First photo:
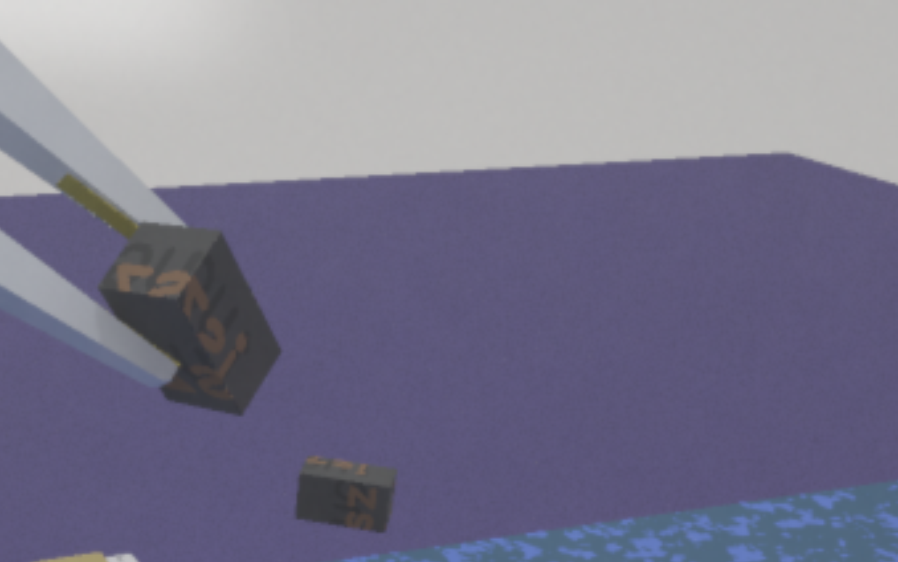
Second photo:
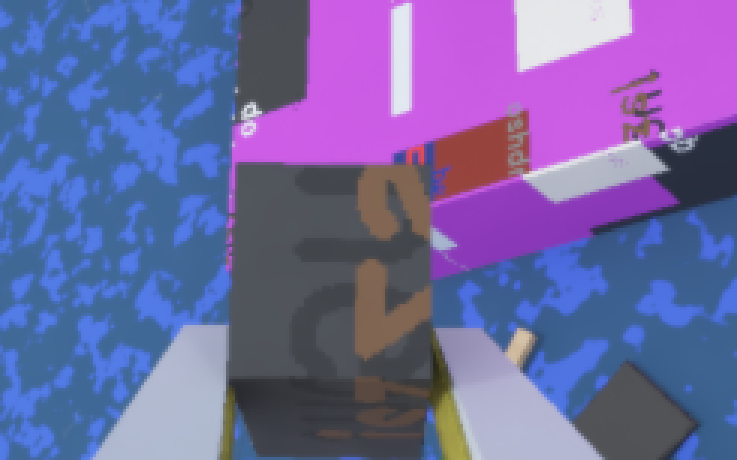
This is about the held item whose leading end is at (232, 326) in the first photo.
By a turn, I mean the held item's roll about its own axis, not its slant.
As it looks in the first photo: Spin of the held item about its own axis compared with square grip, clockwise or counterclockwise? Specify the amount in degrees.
4 deg clockwise
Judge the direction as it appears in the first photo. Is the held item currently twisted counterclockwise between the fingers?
No
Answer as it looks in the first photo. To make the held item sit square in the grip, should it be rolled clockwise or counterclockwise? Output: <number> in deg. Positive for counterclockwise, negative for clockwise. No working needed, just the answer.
4
